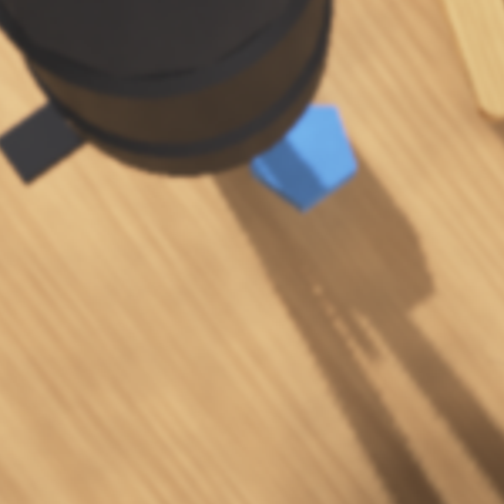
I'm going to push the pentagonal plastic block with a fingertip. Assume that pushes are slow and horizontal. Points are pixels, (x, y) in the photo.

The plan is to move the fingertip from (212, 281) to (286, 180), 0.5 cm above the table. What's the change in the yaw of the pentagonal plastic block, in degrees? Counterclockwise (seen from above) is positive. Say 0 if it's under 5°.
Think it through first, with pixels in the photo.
In the photo, it goes mostly up.
The center of mass is at (303, 155).
The push's line passes through the center of mass.
Pushing up, through the center of mass, slides it with almost no turn.
Answer: 0
